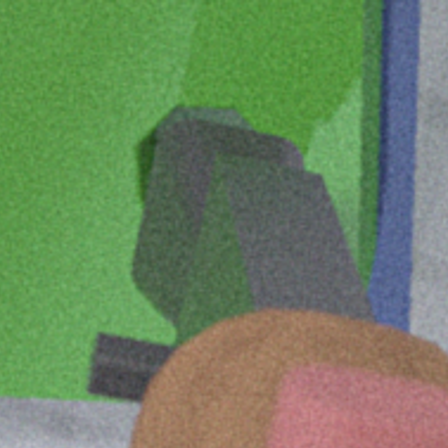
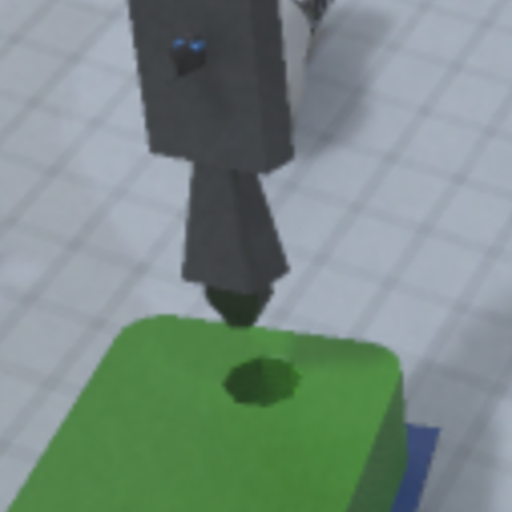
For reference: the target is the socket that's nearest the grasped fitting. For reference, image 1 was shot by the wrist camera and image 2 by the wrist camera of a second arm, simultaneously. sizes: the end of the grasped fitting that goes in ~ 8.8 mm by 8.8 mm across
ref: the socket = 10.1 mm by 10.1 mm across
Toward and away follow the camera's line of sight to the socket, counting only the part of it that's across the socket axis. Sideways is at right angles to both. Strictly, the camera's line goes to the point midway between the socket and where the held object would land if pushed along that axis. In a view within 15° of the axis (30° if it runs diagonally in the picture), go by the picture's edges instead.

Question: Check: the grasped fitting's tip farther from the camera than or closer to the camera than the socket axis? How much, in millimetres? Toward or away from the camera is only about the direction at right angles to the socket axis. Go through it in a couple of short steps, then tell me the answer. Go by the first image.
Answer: The first image: tip at (210, 187), socket at (206, 176)
The second image: tip at (242, 323), socket at (263, 380)
Let g be the gap along the axis, d the offset away from the first image's camera, and s the offset to the right in the first image
s ≈ 0.5 mm
In the first image it looks 0.5 mm out along the axis: 0.36 g + 0.93 d = 0.5
In the second image it looks 8.2 mm out along the axis: 0.76 g - 0.47 d + 0.45 s = 8.2
Solving: g = 8.7 mm, d = -2.8 mm
Answer: closer, 2.8 mm

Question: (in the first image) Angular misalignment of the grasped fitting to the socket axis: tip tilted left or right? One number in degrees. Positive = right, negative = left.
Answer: -10

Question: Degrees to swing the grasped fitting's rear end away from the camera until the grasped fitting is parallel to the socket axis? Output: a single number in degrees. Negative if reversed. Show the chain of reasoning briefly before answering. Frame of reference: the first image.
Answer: Tip at (210, 187)
30 mm back along its center line: (243, 338)
If it were straight, that would be at (137, 364)
The difference has a component of 60.4 px closer to the camera
At about 15.65 px/mm, that's 60.4 / 15.65 = 3.9 mm
Its rear end leans asin(3.9 / 30) = 7° that way, so its tip points farther from the camera
Answer: 7

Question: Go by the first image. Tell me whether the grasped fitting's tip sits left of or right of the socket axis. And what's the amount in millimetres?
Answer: right, 0.5 mm
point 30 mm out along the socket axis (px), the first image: (137, 341)
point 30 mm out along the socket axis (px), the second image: (235, 204)
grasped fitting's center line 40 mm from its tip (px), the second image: (207, 36)
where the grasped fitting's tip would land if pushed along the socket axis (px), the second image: (249, 370)
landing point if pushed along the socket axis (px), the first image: (227, 145)
